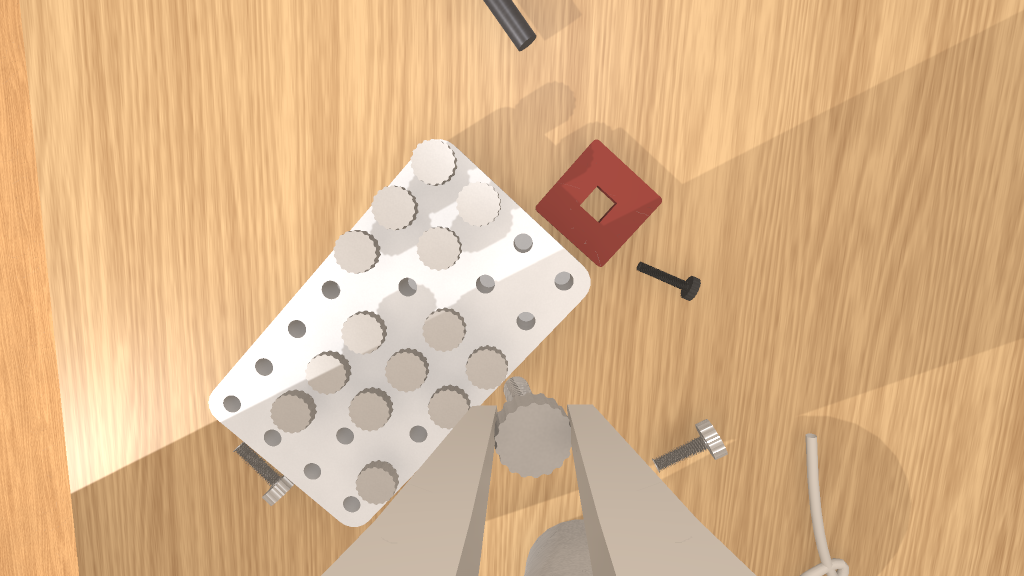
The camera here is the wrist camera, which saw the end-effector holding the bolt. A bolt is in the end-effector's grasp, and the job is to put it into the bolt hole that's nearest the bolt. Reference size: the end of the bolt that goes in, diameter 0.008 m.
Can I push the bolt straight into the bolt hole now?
No. Swing the bolt's tail end 9 degrees left, pivoting on its tip. Move the bolt 2.6 mm right and 1.9 mm up in the image. Then push it straight in.

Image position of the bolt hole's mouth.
(526, 321)

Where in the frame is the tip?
(516, 388)

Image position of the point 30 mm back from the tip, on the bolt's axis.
(531, 432)

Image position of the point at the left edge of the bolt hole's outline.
(516, 321)

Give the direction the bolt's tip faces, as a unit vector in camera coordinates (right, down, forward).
[-0.12, -0.17, 0.98]

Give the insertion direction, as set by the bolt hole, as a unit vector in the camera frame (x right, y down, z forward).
[0.03, -0.15, 0.99]

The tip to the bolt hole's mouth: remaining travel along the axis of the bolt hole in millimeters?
Unclear when looking along the axis: probably 76 to 100 mm. A side view would settle it.

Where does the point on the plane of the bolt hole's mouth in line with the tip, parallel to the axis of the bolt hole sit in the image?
(520, 325)

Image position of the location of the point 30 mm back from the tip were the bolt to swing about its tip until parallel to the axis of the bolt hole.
(513, 430)
